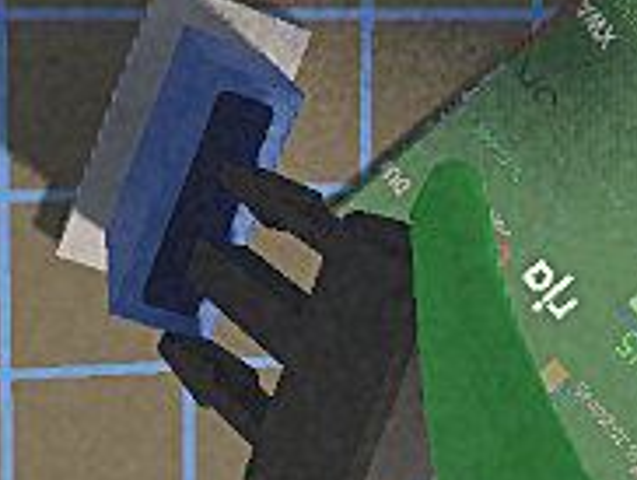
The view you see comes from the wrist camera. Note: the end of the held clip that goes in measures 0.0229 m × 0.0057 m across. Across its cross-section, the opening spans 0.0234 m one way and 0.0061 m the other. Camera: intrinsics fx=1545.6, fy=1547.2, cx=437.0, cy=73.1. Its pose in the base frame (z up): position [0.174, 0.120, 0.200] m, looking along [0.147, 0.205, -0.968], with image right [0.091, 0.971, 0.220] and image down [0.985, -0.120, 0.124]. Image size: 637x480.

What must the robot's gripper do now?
Tilt the held clip's rear end 21° to the left and 9° toward the top of the picture, pivoting on its tip. Shift the held clip 5.2 mm toward the top of the picture. Then push it straight in.

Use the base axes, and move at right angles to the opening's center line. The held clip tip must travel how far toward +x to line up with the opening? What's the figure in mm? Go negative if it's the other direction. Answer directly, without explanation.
-5.2

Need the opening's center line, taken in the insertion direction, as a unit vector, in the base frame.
[0.00, 0.00, -1.00]

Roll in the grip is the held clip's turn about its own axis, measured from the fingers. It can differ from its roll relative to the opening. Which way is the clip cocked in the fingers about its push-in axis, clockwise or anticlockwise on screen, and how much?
clockwise, 4°

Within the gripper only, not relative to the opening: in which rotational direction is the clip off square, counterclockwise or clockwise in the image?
Clockwise

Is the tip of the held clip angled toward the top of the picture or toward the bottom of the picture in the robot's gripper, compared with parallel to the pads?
down

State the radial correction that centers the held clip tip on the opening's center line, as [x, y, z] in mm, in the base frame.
[-5.2, 0.1, 0.0]

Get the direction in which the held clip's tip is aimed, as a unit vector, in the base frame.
[-0.20, -0.34, -0.92]

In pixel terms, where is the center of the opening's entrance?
(207, 204)

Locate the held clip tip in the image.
(214, 260)

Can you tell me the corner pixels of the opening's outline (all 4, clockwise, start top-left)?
(220, 87), (277, 107), (195, 320), (138, 301)

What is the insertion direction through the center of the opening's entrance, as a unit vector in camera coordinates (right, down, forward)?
[-0.22, -0.12, 0.97]

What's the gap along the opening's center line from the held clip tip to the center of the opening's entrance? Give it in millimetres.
Hard to tell from nearly end-on: about 0 to 15 mm. A side view would help.

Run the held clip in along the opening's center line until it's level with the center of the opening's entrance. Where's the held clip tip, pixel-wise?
(212, 254)
